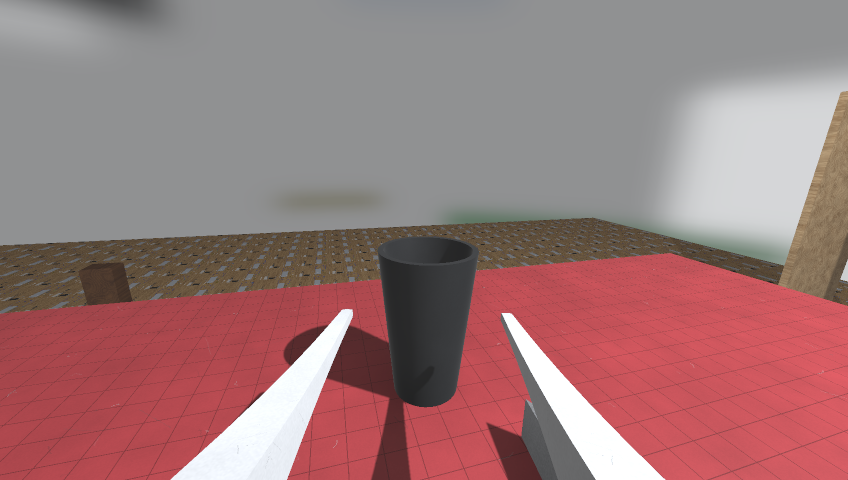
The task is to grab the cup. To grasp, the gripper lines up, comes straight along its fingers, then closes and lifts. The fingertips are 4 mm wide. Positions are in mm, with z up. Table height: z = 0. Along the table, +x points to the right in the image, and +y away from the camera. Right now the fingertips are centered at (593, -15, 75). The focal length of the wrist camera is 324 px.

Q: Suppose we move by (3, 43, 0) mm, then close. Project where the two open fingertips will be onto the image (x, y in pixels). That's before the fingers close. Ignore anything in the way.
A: (371, 280) and (489, 283)

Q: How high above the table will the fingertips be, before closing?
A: 76 mm

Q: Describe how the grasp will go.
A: It's held firmly, and lifts cleanly.

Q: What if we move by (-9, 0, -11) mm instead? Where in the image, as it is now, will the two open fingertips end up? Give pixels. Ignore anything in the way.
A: (336, 331) and (481, 335)

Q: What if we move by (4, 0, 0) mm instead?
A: (361, 312) and (509, 316)
